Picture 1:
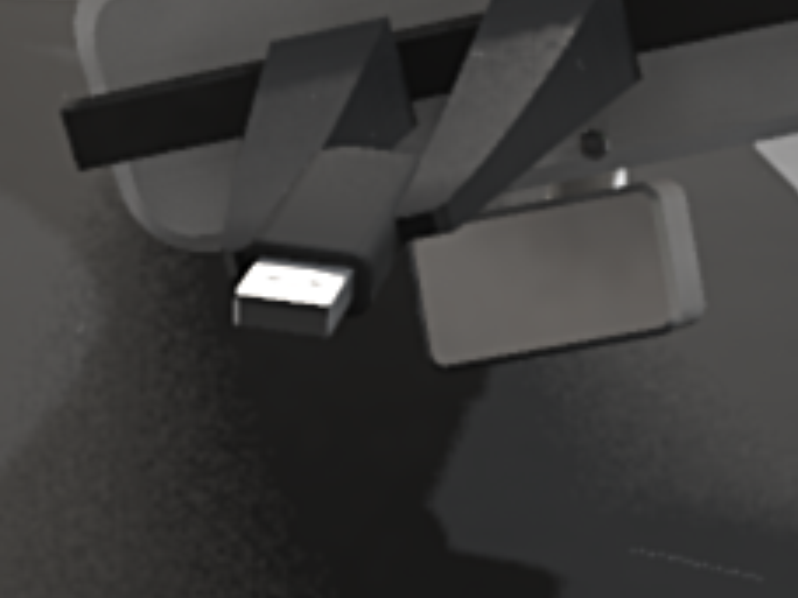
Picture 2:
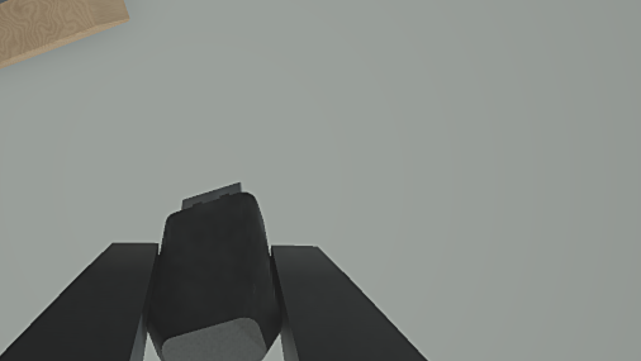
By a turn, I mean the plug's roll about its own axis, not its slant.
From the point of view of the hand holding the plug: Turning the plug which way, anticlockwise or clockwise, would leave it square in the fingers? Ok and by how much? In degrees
19° clockwise
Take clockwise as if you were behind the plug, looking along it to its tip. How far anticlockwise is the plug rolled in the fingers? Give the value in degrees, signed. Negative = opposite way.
19
